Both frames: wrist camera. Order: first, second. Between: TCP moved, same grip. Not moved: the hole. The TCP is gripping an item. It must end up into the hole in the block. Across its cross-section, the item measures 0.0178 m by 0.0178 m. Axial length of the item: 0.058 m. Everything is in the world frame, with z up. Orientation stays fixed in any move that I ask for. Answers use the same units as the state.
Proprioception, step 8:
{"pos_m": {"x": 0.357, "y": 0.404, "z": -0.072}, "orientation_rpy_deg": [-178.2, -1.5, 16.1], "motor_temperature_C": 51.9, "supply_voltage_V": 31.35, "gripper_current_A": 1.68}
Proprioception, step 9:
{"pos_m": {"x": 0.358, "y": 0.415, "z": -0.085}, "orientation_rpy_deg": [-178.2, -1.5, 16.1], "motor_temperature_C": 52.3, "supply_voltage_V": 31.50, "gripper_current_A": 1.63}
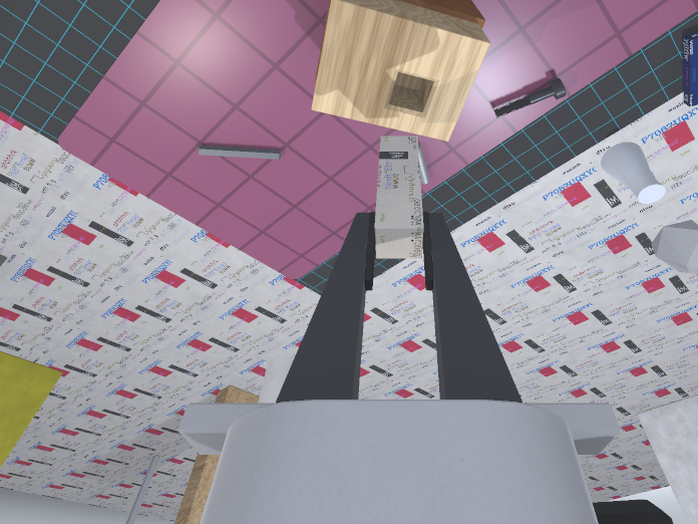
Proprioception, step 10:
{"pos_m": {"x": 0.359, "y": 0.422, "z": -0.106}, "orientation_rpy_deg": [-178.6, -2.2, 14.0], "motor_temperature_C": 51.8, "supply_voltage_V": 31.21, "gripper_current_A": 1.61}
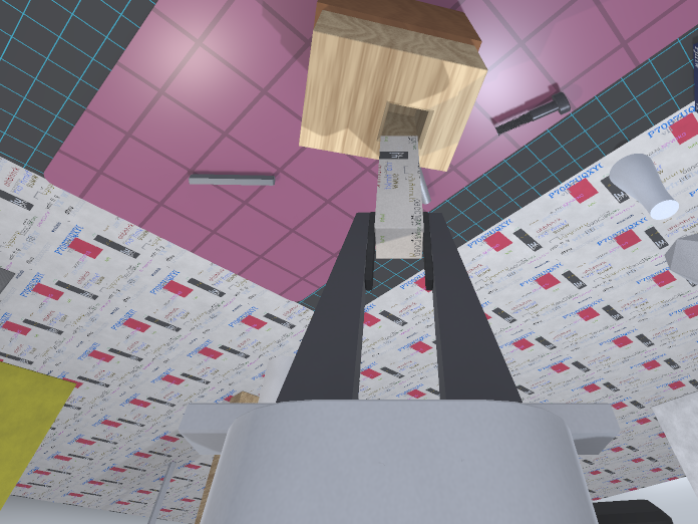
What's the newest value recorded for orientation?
[-178.6, -2.2, 14.0]

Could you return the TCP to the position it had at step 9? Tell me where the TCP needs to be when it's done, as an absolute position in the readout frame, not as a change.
{"x": 0.358, "y": 0.415, "z": -0.085}

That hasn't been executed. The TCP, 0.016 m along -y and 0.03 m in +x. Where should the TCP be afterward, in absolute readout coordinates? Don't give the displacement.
{"x": 0.389, "y": 0.406, "z": -0.106}
